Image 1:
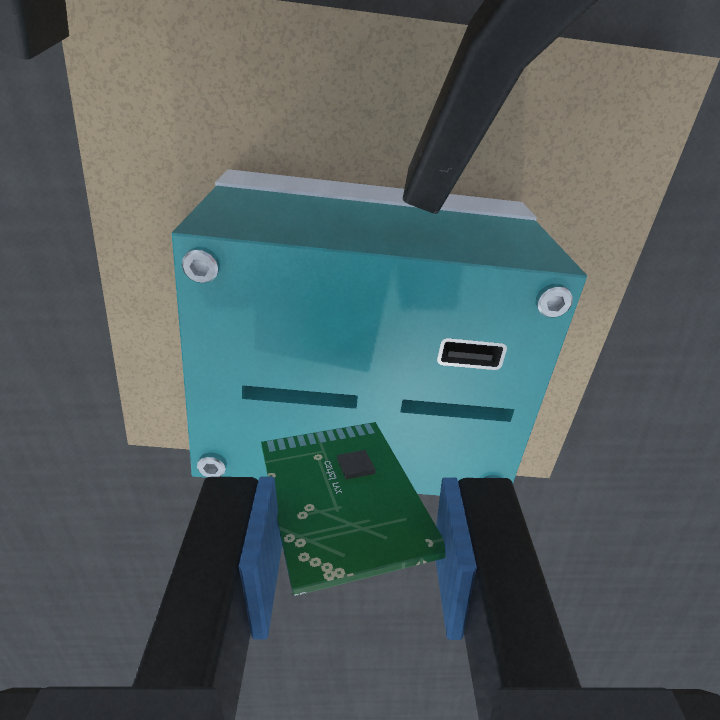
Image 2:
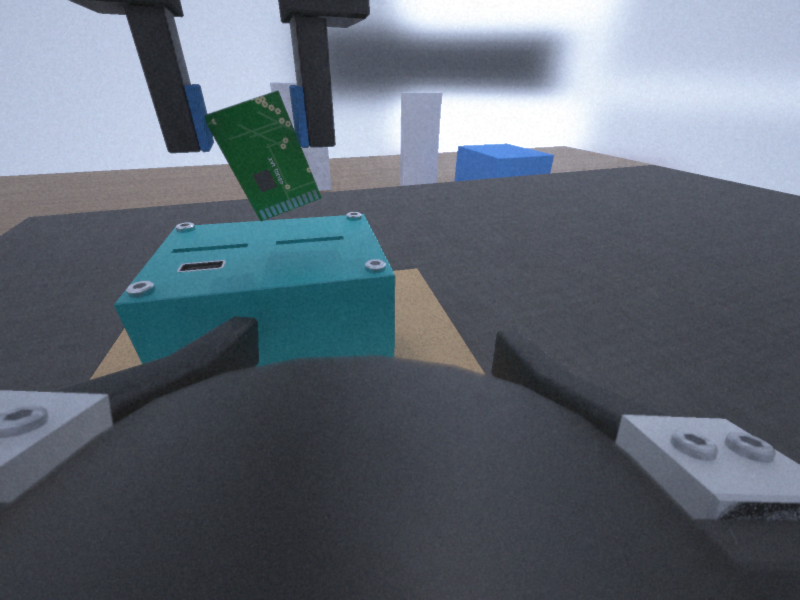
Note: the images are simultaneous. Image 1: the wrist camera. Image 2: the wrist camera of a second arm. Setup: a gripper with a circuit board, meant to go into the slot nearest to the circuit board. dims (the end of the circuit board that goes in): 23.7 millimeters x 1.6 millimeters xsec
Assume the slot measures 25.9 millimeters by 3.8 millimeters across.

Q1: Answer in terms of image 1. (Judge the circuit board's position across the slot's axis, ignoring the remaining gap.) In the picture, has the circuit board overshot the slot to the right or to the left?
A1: It has overshot to the right.

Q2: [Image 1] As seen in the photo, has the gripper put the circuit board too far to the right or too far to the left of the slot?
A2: It has put it too far to the right.

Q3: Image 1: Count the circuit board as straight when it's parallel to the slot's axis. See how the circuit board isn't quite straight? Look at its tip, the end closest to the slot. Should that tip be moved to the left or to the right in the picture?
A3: Right

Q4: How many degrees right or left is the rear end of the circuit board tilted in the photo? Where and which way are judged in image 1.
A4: 16° right.

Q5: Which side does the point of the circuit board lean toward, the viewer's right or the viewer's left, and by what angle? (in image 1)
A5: The viewer's left, 16°

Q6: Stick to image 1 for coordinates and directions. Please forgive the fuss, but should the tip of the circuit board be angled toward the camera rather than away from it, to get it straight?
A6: Yes

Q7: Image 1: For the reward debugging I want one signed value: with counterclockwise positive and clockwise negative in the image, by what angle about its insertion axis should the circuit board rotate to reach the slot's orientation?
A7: -6°

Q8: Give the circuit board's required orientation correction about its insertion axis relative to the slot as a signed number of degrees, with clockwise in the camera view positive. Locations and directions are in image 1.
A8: 6°

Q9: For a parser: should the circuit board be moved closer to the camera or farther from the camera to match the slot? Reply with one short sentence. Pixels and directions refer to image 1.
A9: It should be moved farther from the camera.

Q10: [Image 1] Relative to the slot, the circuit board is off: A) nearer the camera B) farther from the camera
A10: A

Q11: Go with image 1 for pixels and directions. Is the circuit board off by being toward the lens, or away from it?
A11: Toward the lens, 0.9 mm.
